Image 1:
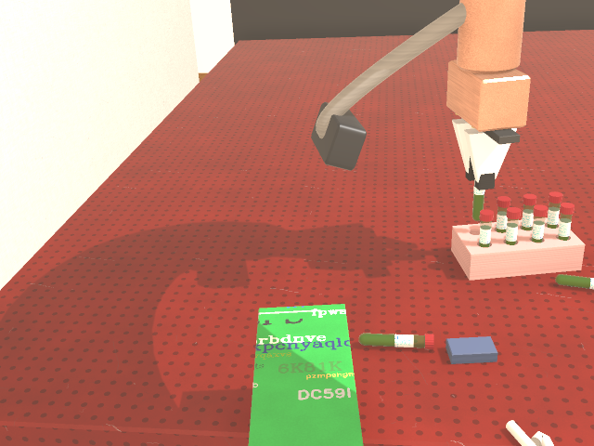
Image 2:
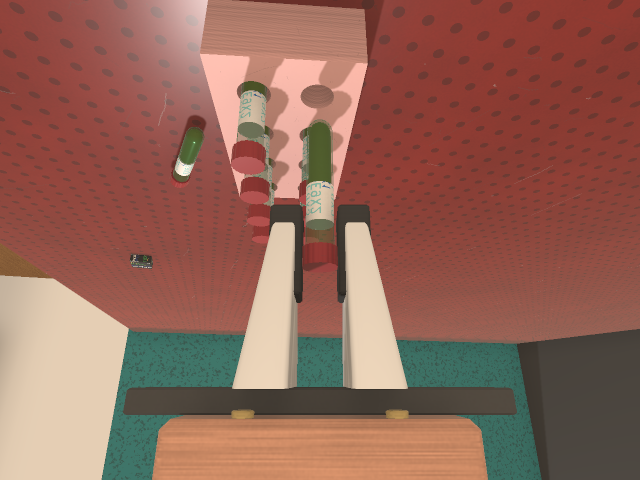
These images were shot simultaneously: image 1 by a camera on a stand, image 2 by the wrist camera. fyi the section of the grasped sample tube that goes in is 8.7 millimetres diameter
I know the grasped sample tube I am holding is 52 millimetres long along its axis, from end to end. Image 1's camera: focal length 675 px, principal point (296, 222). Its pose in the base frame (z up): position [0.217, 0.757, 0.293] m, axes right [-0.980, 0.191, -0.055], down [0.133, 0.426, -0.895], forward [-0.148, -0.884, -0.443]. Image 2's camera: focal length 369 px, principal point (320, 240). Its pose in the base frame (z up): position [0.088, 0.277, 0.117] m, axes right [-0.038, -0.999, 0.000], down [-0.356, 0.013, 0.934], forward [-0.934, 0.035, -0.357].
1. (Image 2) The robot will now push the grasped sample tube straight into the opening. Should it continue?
Yes. It's lined up and straight, so guide it straight in.
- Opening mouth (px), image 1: (475, 232)
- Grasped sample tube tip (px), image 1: (477, 220)
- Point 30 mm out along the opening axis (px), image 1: (478, 199)
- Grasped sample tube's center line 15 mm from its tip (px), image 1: (478, 204)
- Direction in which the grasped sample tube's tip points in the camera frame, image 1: [0.05, 0.90, 0.44]
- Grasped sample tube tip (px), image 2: (319, 122)
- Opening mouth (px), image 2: (317, 97)
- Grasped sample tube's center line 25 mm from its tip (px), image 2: (319, 186)
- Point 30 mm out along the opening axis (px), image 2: (317, 171)
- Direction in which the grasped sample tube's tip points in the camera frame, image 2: [0.00, -0.93, 0.36]
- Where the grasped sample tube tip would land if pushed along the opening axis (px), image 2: (319, 98)
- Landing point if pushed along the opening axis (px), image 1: (476, 231)
